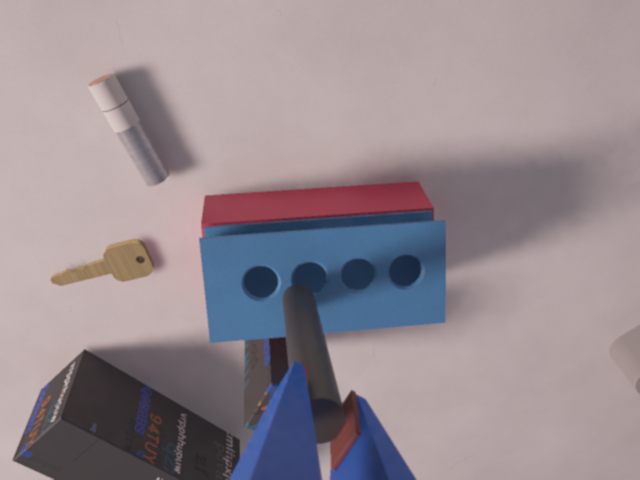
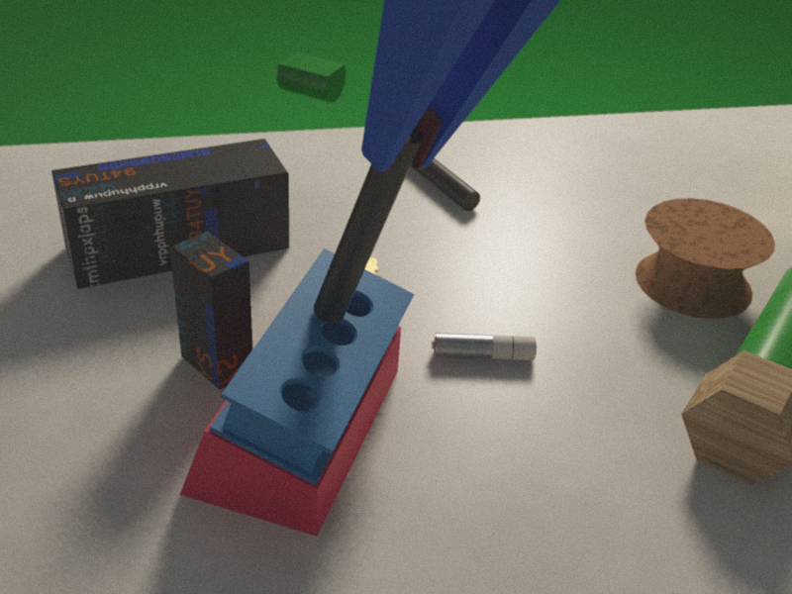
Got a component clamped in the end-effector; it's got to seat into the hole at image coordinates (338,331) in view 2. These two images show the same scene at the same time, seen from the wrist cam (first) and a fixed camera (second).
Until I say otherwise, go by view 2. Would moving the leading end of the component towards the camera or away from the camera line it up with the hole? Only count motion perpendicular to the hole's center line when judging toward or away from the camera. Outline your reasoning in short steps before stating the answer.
View 2: leading end at [328, 311], hole at [338, 331]
View 1: leading end at [298, 299], hole at [310, 279]
Let g be the gap along the axis, d the offset away from view 2's camera, and s the offset to the right in view 2
s ≈ -6.2 mm
In view 2 it looks 5.3 mm out along the axis: 0.73 g + 0.68 d + 0.01 s = 5.3
In view 1 it looks -6.1 mm across the axis (right is positive): -1.0 d + 0.09 s = -6.1
Solving: g = 2.2 mm, d = 5.5 mm
Answer: towards

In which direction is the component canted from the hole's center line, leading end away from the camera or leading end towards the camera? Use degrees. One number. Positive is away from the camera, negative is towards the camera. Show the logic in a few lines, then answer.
Leading end at [328, 311]
50 mm back along its center line: [371, 209]
If it were straight, that would be at [372, 209]
The difference has a component of 0.2 px towards the camera
At about 1.74 px/mm, that's 0.2 / 1.74 = 0.1 mm
Its rear end leans asin(0.1 / 50) = 0° that way
Answer: 0

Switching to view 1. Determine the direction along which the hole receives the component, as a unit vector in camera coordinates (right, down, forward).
[-0.10, -0.25, 0.96]

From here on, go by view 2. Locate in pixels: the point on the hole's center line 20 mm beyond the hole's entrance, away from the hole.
[355, 293]

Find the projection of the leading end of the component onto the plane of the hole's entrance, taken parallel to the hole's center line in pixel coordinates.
[327, 314]

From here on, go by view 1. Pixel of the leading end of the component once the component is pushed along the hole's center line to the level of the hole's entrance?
[297, 297]
